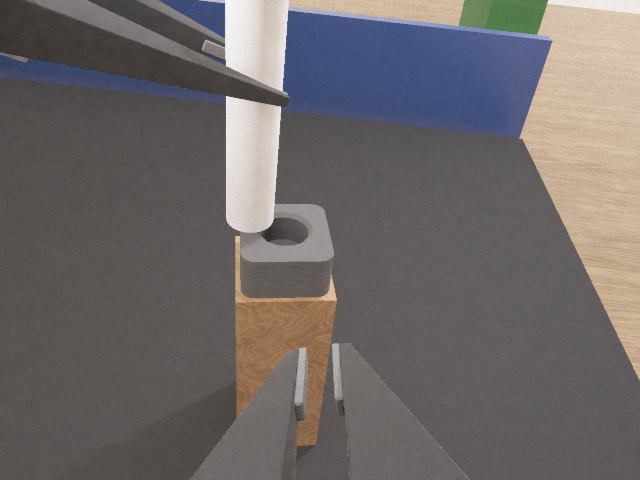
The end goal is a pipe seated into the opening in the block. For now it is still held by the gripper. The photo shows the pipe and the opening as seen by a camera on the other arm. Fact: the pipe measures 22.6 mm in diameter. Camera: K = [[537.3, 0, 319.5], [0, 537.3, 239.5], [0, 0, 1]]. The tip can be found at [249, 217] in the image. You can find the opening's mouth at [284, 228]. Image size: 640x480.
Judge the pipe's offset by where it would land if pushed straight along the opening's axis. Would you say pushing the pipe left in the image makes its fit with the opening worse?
Yes

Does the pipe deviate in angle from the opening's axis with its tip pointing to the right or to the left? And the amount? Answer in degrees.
Left, 1°

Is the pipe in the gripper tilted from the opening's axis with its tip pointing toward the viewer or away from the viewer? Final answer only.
Away

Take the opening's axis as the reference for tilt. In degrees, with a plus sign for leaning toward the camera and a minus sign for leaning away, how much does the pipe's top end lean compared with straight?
+4°

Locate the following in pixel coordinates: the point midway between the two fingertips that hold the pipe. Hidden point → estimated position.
[277, 85]

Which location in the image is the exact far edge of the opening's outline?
[284, 214]

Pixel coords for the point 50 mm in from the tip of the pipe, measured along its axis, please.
[253, 125]

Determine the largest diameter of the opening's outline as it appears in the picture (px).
49 px

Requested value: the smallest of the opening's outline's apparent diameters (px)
29 px

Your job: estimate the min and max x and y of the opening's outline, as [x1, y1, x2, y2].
[260, 214, 309, 243]

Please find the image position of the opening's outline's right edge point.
[309, 229]

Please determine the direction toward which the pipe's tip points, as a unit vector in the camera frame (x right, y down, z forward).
[-0.11, 0.75, 0.65]

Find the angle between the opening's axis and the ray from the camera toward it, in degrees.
54°

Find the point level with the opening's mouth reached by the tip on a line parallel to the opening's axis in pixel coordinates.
[249, 226]

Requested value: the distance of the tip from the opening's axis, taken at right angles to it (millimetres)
17 mm
